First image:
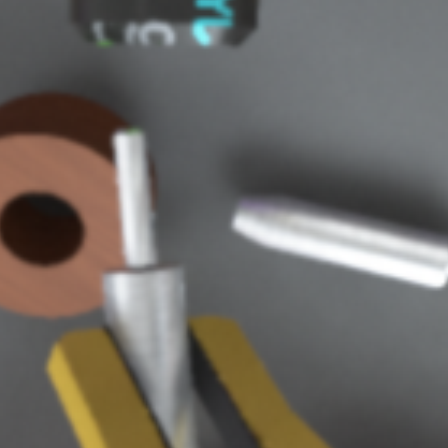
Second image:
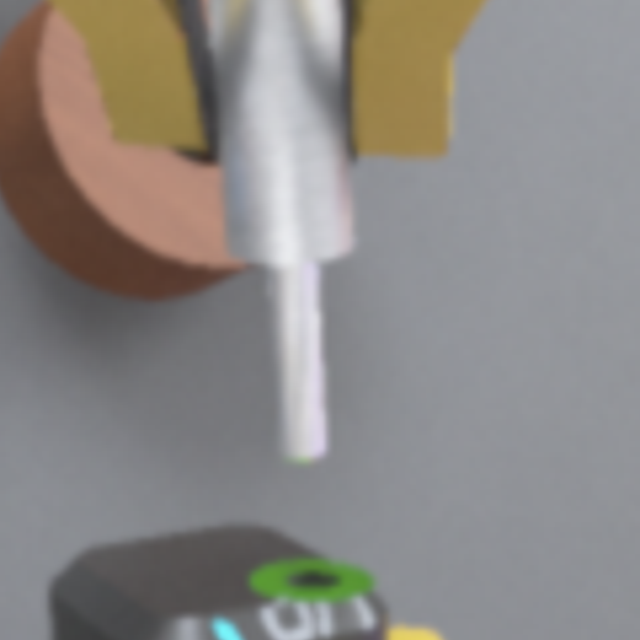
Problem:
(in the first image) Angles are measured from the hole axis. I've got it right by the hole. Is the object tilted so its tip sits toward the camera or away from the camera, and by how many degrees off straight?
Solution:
Tip away from the camera, 4°

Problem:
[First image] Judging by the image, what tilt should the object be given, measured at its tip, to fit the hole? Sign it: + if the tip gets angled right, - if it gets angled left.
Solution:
6°

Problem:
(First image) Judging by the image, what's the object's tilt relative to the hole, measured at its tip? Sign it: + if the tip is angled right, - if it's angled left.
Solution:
-6°

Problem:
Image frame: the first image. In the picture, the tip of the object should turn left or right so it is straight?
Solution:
right

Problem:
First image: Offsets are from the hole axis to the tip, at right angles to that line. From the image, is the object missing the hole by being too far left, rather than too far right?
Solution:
No

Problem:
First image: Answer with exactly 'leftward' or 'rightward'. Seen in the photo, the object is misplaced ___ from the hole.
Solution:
rightward
